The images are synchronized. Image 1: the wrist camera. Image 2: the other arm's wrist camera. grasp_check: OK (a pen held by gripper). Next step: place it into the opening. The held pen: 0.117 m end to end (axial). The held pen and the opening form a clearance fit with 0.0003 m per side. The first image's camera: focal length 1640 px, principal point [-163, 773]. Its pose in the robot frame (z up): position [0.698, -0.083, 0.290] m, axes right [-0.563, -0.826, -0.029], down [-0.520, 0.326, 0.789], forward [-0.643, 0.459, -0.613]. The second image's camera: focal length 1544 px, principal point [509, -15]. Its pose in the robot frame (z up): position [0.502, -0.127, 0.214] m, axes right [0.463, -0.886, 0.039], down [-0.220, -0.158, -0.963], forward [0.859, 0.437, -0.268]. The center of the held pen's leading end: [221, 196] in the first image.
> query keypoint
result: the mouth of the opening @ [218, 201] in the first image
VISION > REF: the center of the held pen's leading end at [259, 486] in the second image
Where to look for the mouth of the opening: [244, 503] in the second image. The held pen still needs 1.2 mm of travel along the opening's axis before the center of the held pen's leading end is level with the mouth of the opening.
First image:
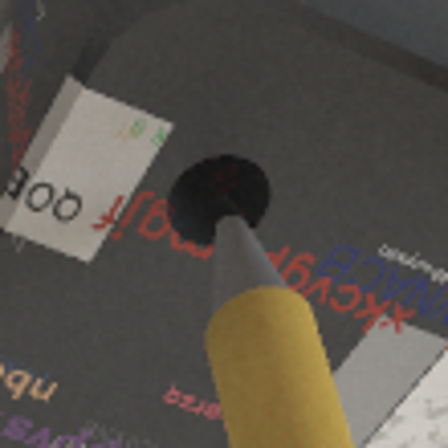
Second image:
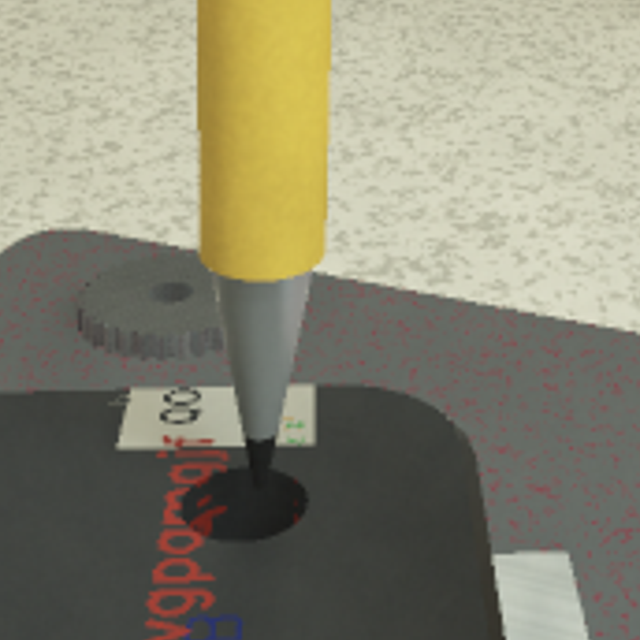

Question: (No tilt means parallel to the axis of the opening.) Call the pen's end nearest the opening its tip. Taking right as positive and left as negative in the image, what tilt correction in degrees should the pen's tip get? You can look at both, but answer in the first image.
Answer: 2°

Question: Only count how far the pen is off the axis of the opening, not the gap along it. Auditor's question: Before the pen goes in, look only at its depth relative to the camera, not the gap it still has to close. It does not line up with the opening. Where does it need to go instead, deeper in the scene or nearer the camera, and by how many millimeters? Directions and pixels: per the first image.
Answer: Deeper in the scene, 1.4 mm

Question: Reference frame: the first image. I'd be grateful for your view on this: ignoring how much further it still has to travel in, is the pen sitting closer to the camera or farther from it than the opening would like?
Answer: closer
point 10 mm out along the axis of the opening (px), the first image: [229, 258]
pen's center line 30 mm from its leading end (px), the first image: [272, 381]
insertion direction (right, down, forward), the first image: [0.03, -0.79, 0.61]
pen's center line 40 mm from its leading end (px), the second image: [264, 49]
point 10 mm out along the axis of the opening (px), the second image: [243, 399]
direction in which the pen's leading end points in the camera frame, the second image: [-0.06, 0.95, 0.31]
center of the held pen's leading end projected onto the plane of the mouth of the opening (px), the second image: [260, 498]
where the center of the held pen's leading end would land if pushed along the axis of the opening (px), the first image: [219, 189]

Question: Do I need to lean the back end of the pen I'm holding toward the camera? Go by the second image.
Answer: No.

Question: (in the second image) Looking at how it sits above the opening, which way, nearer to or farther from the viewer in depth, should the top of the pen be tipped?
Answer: Away from the viewer

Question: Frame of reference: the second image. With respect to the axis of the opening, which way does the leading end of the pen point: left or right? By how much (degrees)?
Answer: left, 1°
